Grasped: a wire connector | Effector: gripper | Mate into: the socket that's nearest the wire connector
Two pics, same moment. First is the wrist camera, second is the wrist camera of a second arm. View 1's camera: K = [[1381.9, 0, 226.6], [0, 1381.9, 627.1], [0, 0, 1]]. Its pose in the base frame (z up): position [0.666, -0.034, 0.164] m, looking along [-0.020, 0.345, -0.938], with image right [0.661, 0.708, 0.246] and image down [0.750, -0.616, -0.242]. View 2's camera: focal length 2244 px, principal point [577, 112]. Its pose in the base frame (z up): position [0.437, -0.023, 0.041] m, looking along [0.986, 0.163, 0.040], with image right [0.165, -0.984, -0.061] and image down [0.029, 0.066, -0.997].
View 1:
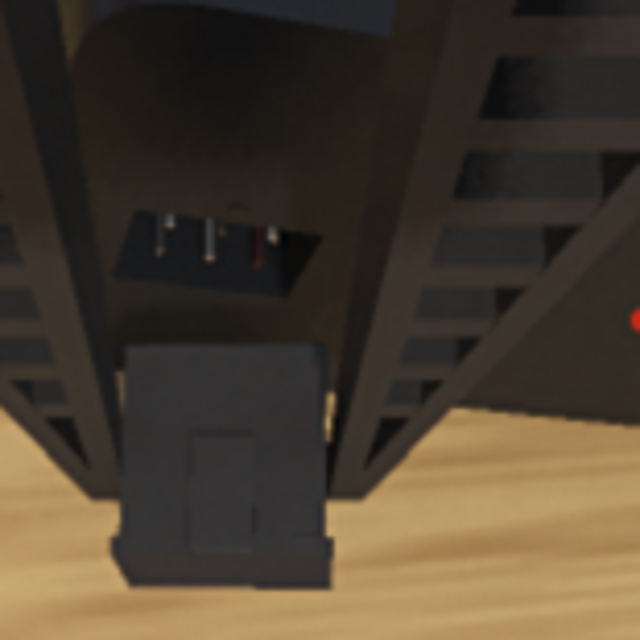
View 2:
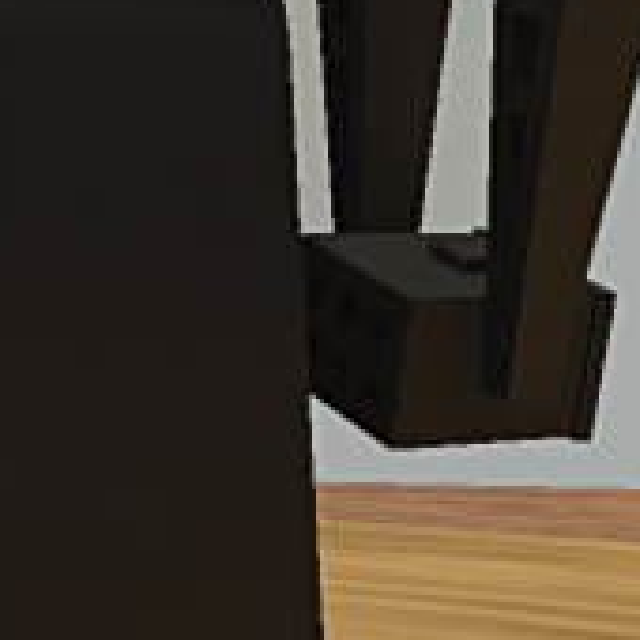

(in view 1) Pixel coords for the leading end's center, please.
[230, 369]

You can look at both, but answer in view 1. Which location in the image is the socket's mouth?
[215, 256]

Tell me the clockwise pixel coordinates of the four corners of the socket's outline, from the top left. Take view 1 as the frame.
[134, 209], [325, 235], [286, 298], [111, 277]

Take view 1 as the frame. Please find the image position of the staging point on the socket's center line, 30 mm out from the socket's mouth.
[214, 502]

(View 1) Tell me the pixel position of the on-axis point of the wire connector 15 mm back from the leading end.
[227, 502]

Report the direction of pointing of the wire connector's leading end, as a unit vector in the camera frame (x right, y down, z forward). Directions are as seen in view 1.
[0.02, -0.98, 0.20]

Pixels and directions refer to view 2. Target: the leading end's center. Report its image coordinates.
[342, 338]

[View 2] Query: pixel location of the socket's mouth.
[191, 412]

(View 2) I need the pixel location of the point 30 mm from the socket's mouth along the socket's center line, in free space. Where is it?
[467, 380]

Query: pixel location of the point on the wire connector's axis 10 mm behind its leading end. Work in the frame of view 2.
[431, 335]

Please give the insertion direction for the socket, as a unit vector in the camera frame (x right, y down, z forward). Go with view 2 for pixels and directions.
[-0.79, 0.02, -0.61]

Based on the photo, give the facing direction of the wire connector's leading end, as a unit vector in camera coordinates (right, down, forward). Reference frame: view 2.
[-0.80, -0.03, -0.60]

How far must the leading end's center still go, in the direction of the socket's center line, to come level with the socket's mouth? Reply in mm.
16.4 mm

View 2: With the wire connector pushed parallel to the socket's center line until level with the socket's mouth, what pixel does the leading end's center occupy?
[186, 354]

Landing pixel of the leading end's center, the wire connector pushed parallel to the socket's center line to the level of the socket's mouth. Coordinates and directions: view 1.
[230, 234]

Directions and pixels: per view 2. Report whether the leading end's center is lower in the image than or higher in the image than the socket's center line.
higher

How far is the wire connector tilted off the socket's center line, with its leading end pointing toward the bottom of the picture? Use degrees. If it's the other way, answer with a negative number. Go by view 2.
-3

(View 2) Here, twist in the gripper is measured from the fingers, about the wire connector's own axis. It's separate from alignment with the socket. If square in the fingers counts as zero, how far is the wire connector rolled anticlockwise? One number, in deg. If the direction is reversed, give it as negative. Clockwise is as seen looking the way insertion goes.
4

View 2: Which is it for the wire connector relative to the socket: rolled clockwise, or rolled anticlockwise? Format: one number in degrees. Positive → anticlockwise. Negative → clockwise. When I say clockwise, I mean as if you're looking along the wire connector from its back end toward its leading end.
18

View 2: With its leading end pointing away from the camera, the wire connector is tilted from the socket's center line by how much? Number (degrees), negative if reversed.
0
